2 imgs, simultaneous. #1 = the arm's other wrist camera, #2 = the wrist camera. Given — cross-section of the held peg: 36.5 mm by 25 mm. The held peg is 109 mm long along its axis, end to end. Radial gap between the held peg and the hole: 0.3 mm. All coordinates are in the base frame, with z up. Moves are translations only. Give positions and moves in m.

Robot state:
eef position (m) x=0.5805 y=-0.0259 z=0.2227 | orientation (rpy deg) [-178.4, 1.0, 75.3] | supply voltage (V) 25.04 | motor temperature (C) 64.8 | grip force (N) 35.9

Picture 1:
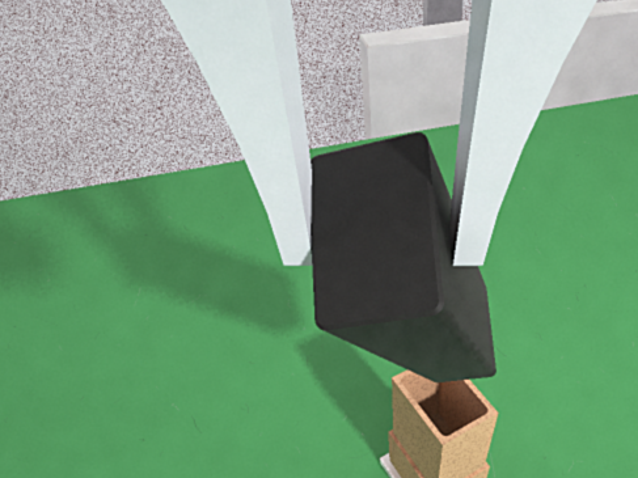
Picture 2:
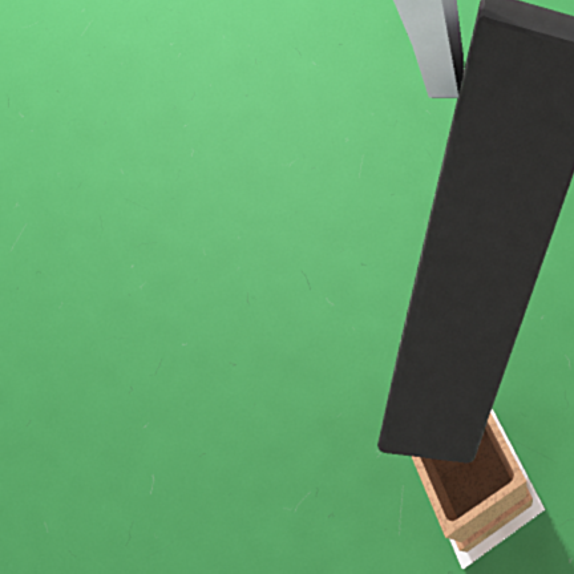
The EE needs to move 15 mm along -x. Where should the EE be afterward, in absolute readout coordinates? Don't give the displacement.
x=0.5655 y=-0.0259 z=0.2227
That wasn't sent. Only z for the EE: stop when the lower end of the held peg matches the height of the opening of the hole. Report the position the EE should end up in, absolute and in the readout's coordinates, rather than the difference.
x=0.5805 y=-0.0259 z=0.1734
